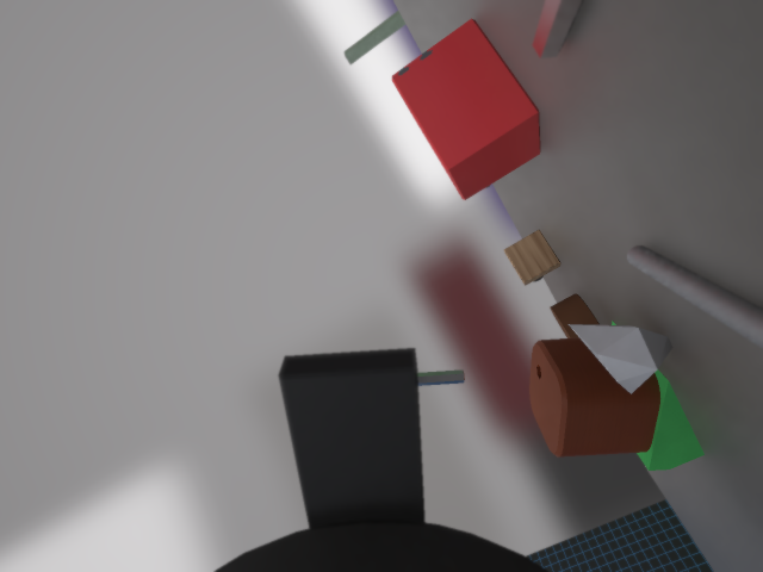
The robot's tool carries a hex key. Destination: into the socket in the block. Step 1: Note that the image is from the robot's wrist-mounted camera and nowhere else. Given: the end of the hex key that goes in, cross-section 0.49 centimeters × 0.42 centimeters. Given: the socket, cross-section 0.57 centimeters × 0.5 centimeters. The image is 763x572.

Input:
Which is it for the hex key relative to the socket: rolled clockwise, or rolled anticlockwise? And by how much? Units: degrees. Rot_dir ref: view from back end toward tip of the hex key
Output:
Can't tell exactly from this view: probably between 30.0 deg clockwise and 11.0 deg anticlockwise. I'd look again from closer, or from another side.
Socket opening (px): (538, 371)
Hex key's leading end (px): (463, 376)
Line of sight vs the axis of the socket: 74.0 deg
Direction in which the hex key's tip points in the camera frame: [1.00, -0.07, -0.03]
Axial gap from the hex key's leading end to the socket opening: 27.7 mm
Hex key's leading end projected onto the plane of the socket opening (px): (539, 371)
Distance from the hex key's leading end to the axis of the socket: 0.3 mm
